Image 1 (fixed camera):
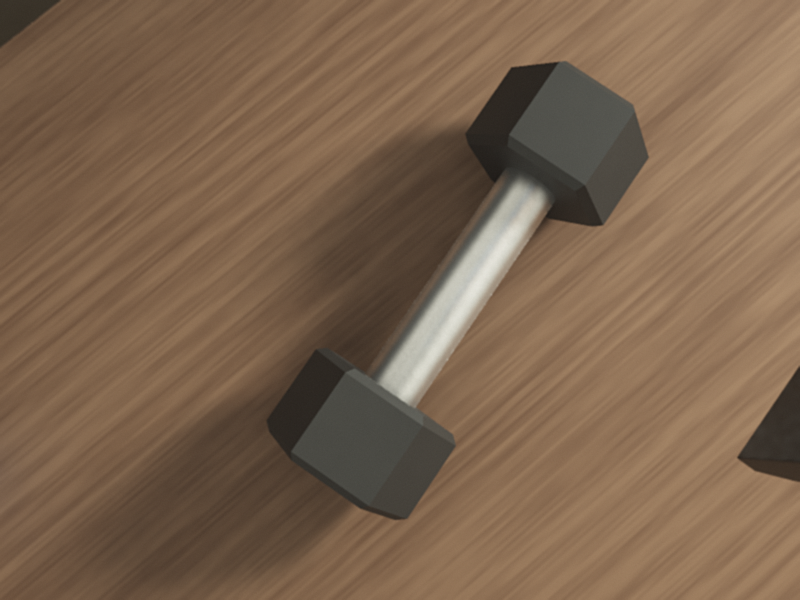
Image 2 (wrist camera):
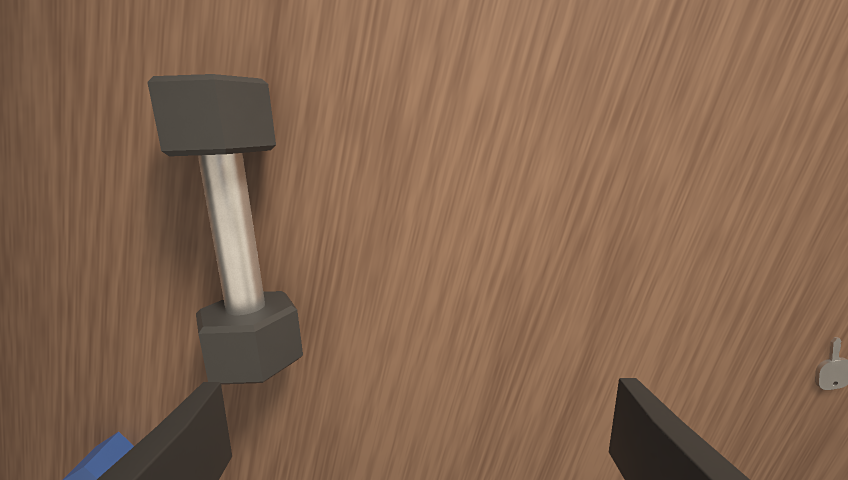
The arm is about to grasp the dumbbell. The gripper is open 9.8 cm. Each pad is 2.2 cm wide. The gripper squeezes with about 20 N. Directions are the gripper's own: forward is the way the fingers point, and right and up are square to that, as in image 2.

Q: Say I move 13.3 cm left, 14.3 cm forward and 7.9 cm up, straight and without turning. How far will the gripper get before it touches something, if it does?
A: All the way
